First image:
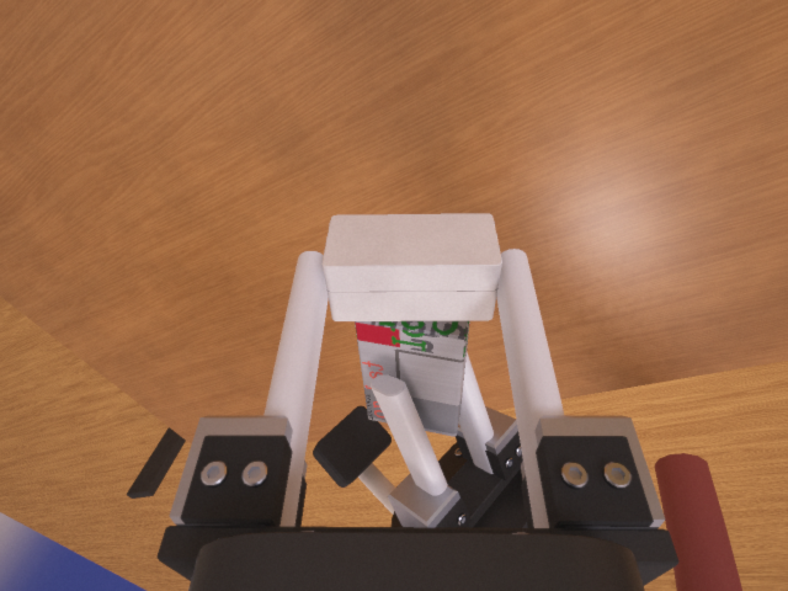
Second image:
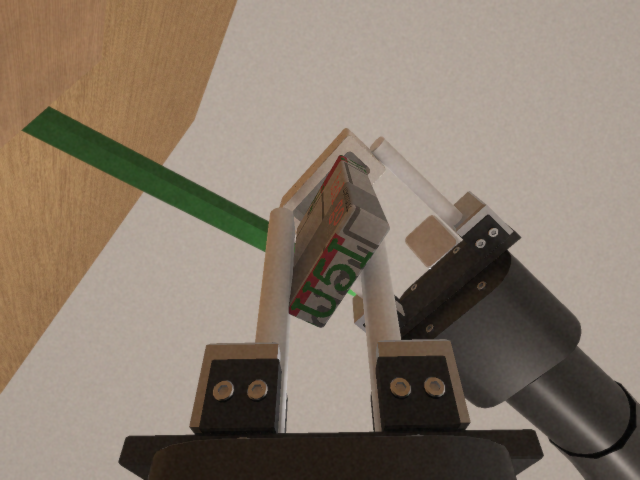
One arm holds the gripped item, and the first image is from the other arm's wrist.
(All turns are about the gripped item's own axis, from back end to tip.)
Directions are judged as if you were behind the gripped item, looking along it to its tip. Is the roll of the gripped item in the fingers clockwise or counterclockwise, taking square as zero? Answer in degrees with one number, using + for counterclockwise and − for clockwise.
-30
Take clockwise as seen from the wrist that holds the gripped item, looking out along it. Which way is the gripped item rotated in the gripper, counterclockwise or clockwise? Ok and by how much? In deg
clockwise, 30 degrees
